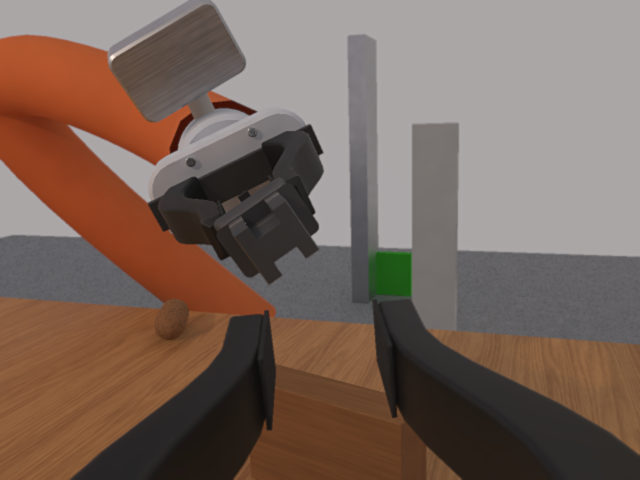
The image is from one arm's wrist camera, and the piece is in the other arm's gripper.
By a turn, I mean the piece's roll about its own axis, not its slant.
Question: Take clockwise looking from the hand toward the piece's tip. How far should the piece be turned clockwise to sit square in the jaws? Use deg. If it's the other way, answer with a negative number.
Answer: -8

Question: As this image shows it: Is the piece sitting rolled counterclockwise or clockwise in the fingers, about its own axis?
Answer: Counterclockwise

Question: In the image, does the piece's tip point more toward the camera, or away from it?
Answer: Toward
